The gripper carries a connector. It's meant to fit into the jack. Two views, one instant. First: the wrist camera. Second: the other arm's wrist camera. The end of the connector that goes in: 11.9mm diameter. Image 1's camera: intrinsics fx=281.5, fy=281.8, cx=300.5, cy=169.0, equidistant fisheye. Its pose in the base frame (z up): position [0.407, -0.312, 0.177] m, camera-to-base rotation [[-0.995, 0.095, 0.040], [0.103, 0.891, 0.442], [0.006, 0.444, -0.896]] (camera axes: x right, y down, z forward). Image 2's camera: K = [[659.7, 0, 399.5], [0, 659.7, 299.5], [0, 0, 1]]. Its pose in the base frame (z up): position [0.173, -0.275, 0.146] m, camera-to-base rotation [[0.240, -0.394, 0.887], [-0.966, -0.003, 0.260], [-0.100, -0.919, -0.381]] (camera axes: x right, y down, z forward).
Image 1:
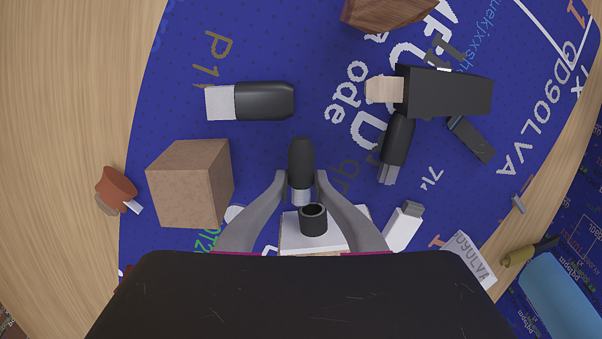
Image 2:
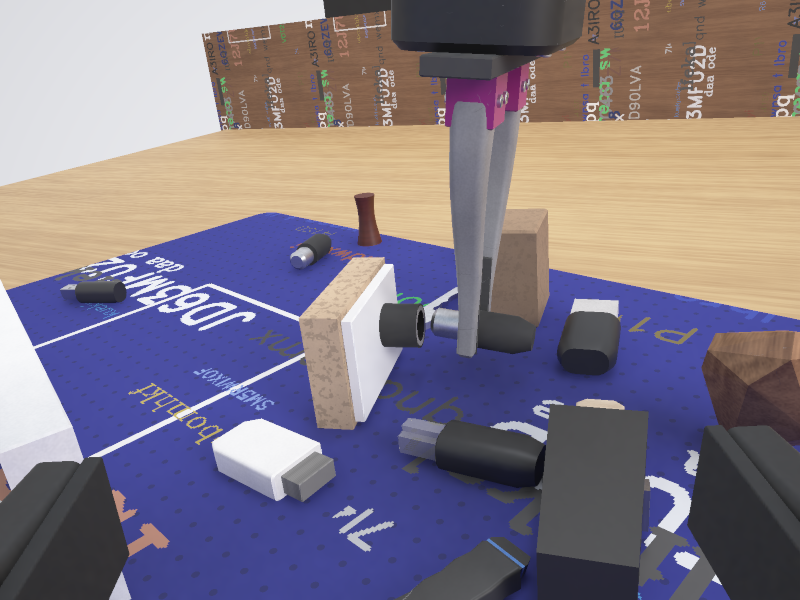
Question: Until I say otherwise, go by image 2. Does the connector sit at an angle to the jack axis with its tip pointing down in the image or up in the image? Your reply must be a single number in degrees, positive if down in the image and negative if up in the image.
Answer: -9

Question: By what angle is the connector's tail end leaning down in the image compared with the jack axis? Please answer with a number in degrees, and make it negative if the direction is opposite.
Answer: 9

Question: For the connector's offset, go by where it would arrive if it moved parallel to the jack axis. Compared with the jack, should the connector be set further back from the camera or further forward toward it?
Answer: Further forward

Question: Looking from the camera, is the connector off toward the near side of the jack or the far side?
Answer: Far side

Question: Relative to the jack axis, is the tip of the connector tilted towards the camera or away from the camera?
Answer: Away

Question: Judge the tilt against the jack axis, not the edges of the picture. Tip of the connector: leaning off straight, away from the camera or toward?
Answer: Away

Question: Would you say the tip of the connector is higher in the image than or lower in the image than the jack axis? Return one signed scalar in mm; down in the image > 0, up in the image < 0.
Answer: -1.9
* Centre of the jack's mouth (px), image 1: (312, 209)
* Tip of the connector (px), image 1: (301, 204)
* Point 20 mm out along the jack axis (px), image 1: (309, 181)
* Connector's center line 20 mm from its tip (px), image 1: (301, 173)
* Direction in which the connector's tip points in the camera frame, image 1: [0.00, 0.94, 0.33]
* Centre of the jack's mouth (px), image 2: (420, 325)
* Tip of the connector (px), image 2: (433, 321)
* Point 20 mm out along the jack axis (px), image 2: (469, 326)
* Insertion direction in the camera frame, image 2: [-0.97, 0.00, 0.26]
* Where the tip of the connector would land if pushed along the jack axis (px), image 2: (424, 321)
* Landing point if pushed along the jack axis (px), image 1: (301, 209)

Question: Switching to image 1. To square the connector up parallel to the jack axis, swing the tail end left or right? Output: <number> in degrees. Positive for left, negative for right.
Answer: 6

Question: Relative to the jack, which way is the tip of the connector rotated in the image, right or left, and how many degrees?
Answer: Left, 6 degrees
